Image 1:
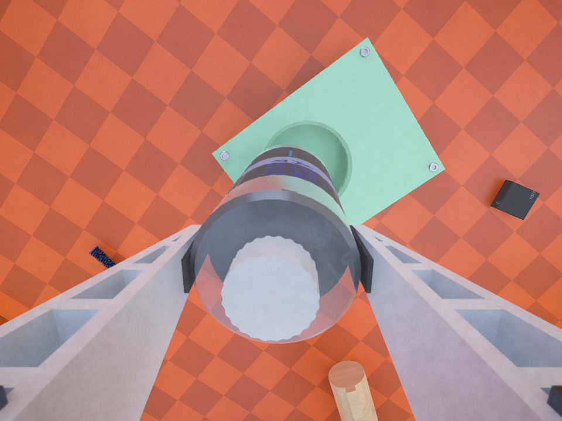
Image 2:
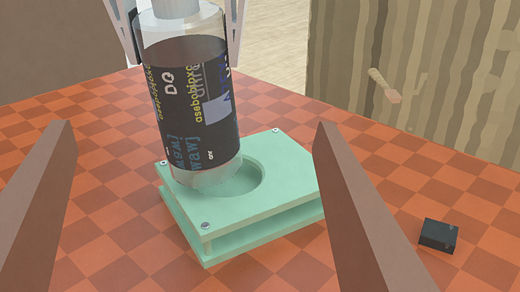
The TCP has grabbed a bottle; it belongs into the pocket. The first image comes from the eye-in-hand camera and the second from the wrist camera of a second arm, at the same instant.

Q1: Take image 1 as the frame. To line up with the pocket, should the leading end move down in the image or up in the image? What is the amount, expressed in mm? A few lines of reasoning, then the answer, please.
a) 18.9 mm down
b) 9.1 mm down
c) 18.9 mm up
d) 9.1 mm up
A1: Leading end at [287, 186], pocket at [306, 168]
Gap along the axis ≈ 11.6 mm
Pushed straight in, it lands at [286, 183]
Its miss has a component of 15.2 px down in the image
Scale that way ≈ 1.67 px/mm
Offset = 15.2 / 1.67 = 9.1 mm
Answer: d
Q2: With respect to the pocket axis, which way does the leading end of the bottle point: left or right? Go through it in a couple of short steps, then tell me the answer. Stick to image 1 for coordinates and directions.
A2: Leading end at [287, 186]
50 mm back along its center line: [283, 214]
If it were straight, that would be at [290, 207]
The difference has a component of 7.5 px left
At about 2.35 px/mm, that's 7.5 / 2.35 = 3.2 mm
Its rear end leans asin(3.2 / 50) = 4° that way, so its leading end points right
Answer: Right
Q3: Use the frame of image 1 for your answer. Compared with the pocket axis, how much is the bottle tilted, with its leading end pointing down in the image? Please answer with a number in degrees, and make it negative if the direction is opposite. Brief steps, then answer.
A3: Leading end at [287, 186]
50 mm back along its center line: [283, 214]
If it were straight, that would be at [290, 207]
The difference has a component of 7.2 px down in the image
At about 2.27 px/mm, that's 7.2 / 2.27 = 3.2 mm
Its rear end leans asin(3.2 / 50) = 4° that way, so its leading end points up in the image
Answer: -4
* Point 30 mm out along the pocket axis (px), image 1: [311, 175]
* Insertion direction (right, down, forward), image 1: [0.00, -0.25, 0.97]
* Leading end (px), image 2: [206, 166]
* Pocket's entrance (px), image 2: [226, 173]
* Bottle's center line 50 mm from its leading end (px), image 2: [194, 101]
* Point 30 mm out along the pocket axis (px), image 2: [224, 136]
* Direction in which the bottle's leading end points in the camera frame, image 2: [0.08, 0.82, 0.57]
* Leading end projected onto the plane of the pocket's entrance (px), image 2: [208, 180]
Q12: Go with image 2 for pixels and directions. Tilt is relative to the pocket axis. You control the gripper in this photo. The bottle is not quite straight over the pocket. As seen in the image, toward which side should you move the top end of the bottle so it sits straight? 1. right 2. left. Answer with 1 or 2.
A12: 1
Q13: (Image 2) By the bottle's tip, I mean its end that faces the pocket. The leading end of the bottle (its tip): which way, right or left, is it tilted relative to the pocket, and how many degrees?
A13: Right, 4°
